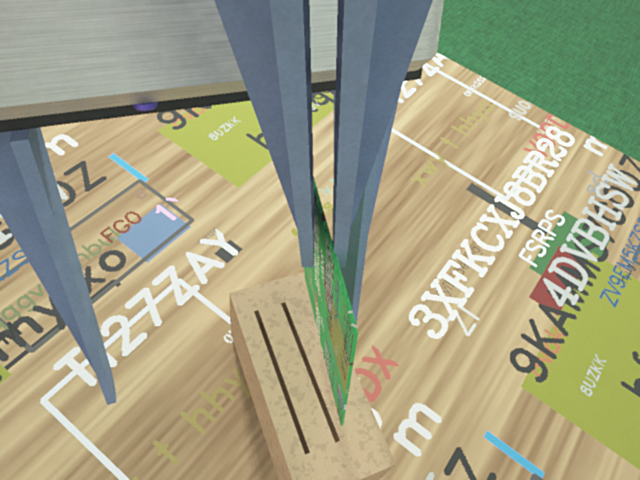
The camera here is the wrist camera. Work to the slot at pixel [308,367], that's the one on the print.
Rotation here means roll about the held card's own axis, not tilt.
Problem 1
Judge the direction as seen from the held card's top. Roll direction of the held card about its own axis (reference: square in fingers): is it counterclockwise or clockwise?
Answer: counterclockwise
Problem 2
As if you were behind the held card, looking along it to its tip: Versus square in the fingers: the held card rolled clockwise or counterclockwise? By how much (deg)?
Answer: counterclockwise, 13 deg
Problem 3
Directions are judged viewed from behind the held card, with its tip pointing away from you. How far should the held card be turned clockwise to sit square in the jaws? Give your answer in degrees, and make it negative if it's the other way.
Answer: +13
